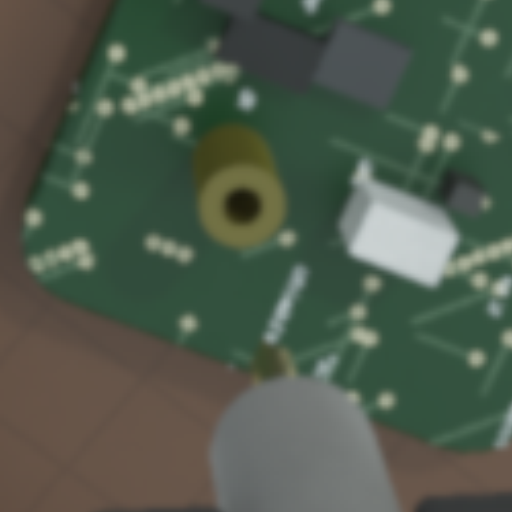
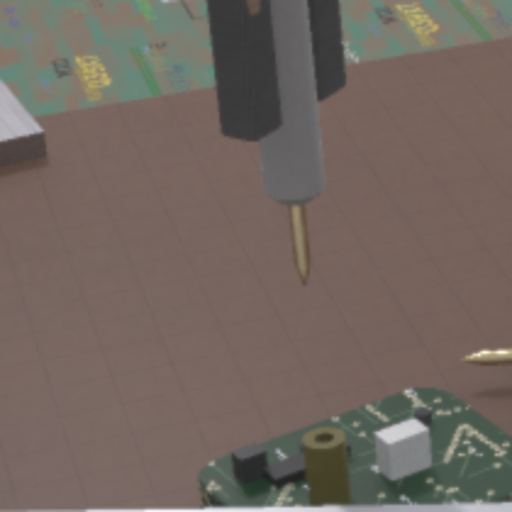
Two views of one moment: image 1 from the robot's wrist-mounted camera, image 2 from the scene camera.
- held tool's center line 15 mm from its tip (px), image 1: (286, 427)
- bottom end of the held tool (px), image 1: (265, 340)
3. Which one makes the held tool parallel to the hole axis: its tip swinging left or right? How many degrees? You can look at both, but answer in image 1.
0.1° right
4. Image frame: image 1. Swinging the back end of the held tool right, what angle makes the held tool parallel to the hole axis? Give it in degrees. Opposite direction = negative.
-0.1
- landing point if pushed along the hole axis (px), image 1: (232, 206)
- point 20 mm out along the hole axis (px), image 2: (313, 339)
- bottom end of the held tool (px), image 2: (305, 286)
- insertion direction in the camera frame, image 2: [0.06, 0.90, 0.42]
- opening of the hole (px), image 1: (242, 206)
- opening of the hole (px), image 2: (324, 438)
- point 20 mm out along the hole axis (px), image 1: (263, 287)
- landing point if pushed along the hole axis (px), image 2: (320, 440)
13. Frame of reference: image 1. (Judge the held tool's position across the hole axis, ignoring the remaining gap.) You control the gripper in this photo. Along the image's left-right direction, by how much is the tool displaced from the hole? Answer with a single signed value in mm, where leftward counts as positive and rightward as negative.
+1 mm
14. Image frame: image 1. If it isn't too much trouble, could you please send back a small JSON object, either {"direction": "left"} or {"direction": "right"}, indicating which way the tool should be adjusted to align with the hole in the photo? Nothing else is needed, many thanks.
{"direction": "right"}
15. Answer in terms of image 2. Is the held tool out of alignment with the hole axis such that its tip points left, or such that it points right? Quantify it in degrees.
0.2° right
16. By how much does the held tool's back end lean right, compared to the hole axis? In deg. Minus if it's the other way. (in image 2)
-0.2
